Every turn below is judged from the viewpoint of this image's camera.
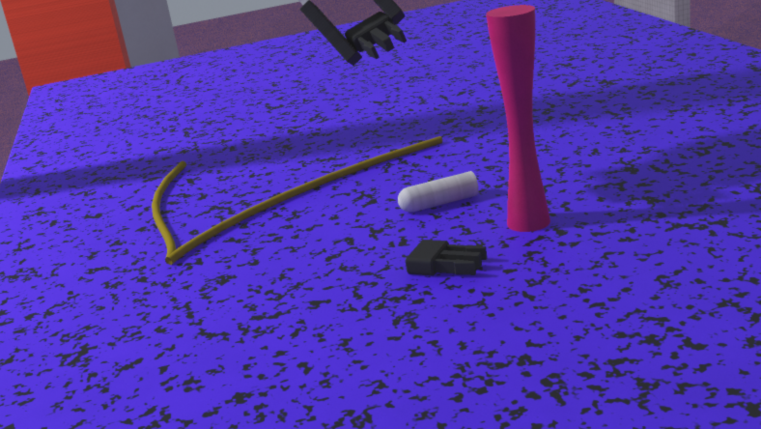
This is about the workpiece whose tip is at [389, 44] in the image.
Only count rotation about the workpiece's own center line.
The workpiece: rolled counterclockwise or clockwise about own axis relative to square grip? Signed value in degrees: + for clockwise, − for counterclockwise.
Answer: 16.6
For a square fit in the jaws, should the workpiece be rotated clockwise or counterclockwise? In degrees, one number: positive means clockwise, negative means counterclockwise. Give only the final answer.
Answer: -16.6
